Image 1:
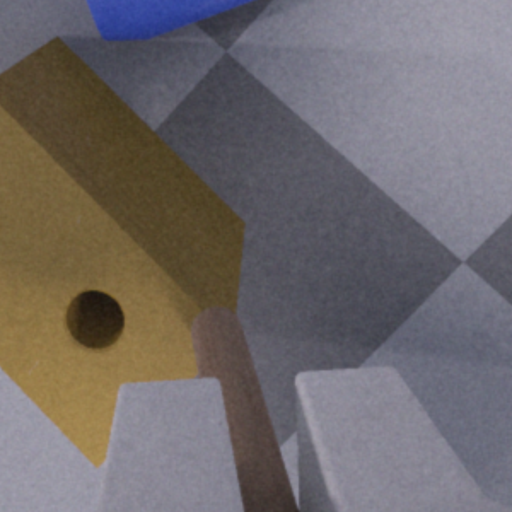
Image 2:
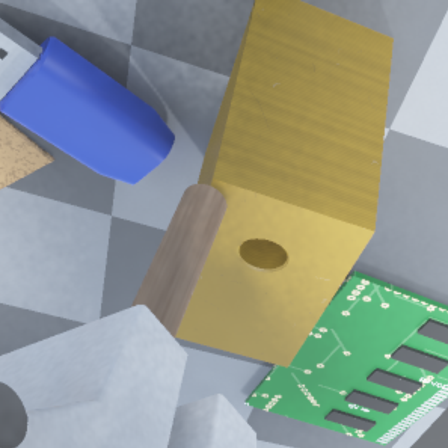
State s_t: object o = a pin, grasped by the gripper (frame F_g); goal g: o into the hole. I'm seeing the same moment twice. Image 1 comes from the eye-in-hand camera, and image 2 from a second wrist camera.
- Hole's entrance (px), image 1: (94, 320)
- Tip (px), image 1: (216, 332)
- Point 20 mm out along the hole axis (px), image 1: (58, 405)
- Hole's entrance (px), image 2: (262, 255)
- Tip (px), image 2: (205, 201)
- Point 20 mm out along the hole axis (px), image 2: (241, 371)
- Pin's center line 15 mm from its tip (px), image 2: (171, 279)
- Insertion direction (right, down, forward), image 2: [0.07, -0.85, 0.52]
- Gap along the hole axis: 2.0 mm
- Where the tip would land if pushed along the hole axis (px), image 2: (207, 190)
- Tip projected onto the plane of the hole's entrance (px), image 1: (217, 324)
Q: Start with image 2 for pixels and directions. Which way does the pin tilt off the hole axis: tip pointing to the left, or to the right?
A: Right
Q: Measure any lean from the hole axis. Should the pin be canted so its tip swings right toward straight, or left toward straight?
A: Left
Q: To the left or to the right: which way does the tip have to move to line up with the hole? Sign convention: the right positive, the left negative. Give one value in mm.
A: 9.3
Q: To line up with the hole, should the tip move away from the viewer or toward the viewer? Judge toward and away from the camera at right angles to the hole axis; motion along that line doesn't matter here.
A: Away
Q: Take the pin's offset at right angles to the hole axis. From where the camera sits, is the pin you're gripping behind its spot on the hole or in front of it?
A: In front
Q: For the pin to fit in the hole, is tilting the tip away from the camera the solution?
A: No
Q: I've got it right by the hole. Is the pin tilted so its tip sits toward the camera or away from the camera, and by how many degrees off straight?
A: Tip away from the camera, 8°
